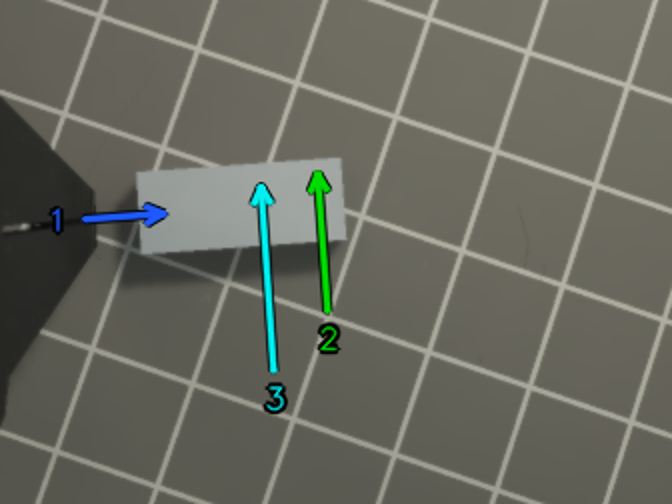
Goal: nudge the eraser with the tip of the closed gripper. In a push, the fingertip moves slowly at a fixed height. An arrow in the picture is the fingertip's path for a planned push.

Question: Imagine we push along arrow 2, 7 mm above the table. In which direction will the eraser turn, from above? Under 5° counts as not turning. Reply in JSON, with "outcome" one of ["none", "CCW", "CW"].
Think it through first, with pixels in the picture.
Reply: The push goes from (327, 310) to (317, 174).
In the picture, it goes mostly up.
The center of mass is at (242, 205).
The push's line passes right of the center of mass.
Pushing up, right of the center of mass, turns it counterclockwise.
Answer: {"outcome": "CCW"}
